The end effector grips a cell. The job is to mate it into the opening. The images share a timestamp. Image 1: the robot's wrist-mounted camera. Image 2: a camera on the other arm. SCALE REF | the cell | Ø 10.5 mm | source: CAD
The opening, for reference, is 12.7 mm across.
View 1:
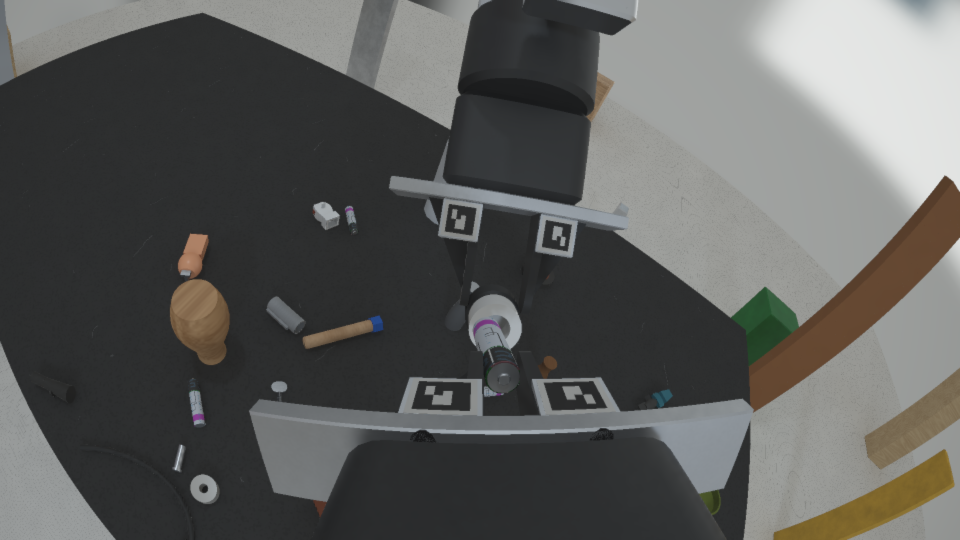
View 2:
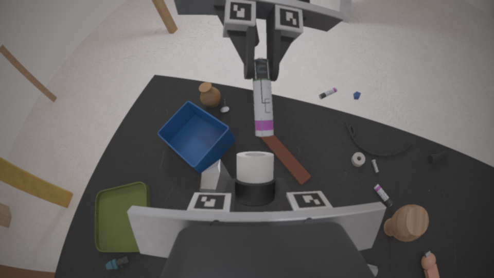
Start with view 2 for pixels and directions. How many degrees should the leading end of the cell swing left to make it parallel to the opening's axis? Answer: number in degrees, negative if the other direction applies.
3

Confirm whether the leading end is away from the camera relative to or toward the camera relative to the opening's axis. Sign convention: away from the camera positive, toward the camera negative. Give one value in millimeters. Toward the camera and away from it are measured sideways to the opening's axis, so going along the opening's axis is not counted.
-3.0

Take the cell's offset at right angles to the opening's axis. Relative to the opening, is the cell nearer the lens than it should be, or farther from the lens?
Nearer

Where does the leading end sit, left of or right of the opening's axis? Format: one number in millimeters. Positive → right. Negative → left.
5.5

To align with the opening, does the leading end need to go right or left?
left

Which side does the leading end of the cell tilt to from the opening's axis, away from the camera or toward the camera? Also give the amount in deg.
away, 3°
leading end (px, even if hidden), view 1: [485, 329]
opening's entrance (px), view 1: [495, 329]
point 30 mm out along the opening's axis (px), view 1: [501, 359]
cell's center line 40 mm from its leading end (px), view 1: [501, 372]
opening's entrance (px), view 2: [255, 154]
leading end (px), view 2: [264, 135]
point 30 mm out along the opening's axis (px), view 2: [255, 104]
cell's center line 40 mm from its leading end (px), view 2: [260, 67]
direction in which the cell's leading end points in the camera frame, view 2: [0.06, 0.99, 0.15]
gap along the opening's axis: 11.6 mm
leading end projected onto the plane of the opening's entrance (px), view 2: [264, 155]
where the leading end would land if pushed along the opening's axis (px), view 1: [484, 319]
